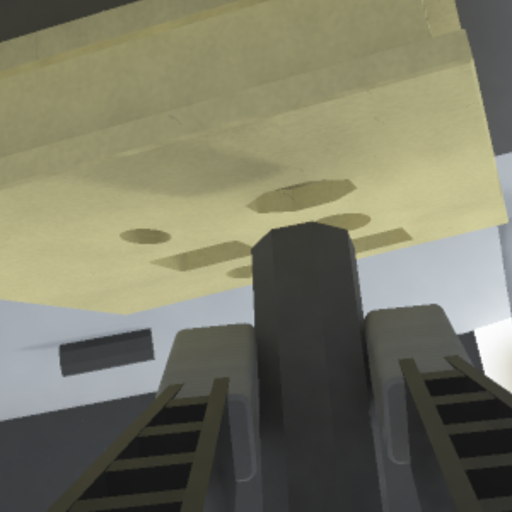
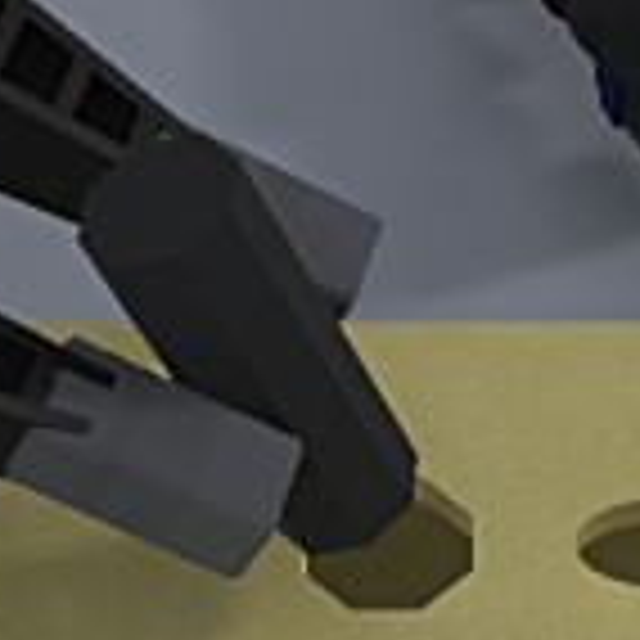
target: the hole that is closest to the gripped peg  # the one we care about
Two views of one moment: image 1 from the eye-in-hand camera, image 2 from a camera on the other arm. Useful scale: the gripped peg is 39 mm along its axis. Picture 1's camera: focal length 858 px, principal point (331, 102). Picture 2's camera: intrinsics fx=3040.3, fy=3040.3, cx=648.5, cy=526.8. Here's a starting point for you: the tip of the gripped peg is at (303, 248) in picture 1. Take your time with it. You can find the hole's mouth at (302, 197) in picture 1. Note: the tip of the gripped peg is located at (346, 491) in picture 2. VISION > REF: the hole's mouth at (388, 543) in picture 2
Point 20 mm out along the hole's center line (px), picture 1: (329, 336)
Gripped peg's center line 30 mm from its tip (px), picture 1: (323, 476)
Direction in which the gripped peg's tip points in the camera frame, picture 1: [-0.10, -0.78, 0.62]
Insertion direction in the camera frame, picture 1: [-0.20, -0.92, 0.33]
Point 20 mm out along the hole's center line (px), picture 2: (379, 399)
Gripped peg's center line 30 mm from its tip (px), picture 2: (207, 275)
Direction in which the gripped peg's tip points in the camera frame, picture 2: [0.31, 0.58, 0.75]
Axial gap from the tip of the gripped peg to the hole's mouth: 7.9 mm
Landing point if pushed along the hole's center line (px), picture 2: (350, 547)
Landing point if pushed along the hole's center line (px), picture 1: (293, 193)
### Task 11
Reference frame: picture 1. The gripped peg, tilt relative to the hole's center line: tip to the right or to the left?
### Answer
Right
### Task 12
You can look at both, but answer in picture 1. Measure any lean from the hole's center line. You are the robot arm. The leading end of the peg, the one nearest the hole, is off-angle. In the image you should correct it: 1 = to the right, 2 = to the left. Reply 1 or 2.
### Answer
2
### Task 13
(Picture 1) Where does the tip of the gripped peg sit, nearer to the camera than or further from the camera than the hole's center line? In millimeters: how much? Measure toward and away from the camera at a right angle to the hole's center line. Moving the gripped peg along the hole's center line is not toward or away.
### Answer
Nearer, 3.3 mm
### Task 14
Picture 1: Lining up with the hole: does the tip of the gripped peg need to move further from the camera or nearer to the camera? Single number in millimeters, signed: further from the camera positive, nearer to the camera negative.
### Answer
3.3
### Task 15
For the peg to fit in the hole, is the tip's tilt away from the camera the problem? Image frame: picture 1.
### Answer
Yes
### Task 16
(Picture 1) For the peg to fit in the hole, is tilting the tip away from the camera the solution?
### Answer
No
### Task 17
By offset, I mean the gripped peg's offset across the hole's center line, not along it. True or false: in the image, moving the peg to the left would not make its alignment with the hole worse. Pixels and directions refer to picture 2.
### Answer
False
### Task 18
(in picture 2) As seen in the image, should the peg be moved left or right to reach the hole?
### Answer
Right
